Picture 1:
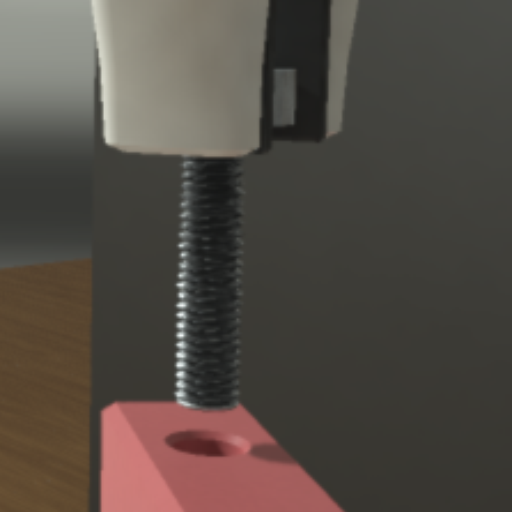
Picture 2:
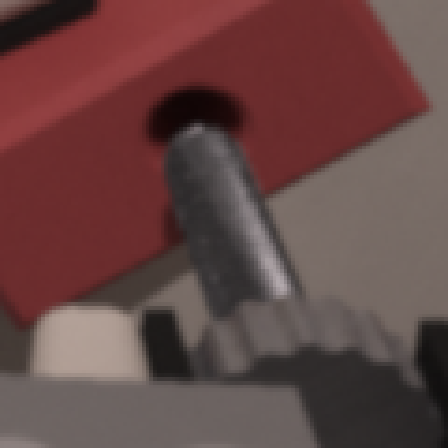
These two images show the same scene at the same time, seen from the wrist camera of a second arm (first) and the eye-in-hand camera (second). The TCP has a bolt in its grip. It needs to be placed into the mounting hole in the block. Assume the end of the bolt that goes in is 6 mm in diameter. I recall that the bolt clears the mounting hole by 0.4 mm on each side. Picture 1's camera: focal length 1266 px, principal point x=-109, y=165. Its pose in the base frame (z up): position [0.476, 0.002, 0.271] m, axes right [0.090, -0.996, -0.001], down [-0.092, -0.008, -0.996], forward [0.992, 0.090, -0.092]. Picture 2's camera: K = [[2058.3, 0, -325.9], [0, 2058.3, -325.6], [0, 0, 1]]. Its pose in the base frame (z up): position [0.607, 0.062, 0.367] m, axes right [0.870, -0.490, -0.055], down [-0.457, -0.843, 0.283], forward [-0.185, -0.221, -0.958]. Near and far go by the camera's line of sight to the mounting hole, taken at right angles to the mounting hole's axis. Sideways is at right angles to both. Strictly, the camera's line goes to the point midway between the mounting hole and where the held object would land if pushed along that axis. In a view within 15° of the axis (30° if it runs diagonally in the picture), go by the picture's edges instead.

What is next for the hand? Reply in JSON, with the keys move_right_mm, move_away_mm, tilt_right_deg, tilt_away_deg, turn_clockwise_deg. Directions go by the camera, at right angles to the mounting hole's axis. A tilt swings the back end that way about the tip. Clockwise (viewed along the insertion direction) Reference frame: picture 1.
{"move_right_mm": 0.1, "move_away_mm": 0.3, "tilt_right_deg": 0, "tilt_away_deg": 0, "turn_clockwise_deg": 0}

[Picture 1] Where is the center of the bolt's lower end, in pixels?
x=207, y=403

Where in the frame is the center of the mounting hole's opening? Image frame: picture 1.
x=207, y=442

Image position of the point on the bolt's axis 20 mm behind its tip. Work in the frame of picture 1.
x=212, y=195

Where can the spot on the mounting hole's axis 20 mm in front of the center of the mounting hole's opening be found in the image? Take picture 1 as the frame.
x=212, y=236

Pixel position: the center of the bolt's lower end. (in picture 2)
x=203, y=162

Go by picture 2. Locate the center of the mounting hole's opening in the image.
x=197, y=134

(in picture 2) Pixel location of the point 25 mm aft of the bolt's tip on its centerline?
x=285, y=381

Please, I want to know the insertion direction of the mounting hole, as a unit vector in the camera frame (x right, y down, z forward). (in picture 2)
[0.06, -0.29, 0.96]

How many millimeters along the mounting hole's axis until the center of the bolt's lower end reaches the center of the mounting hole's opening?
3.9 mm

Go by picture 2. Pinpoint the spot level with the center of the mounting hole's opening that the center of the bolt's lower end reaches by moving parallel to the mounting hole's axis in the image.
x=192, y=134

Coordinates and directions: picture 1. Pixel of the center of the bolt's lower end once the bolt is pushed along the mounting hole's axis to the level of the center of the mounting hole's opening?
x=206, y=443

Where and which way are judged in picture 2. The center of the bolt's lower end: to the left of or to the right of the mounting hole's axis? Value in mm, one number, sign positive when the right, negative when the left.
-0.3

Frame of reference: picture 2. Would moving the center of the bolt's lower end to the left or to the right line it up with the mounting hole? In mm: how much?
right, 0.3 mm
